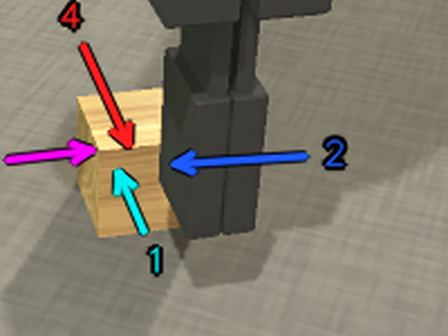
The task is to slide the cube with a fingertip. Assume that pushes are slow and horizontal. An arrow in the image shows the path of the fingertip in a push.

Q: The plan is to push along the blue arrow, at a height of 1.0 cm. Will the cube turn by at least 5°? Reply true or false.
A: false

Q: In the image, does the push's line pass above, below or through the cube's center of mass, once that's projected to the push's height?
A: Through it

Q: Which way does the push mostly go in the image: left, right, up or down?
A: left

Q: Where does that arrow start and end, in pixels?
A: From [304, 156] to [175, 164]
